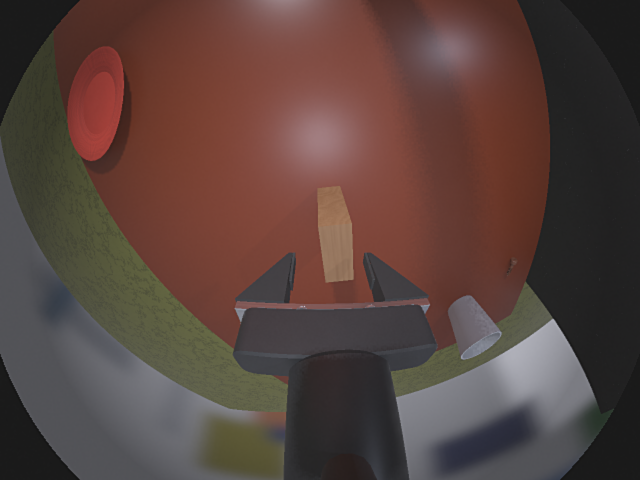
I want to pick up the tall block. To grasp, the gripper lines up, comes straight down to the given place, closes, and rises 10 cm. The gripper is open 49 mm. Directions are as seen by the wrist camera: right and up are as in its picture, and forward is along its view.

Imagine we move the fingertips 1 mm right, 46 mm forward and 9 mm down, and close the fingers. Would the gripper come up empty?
No

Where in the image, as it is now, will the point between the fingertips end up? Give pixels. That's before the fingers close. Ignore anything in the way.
[329, 263]

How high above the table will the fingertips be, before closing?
60 mm
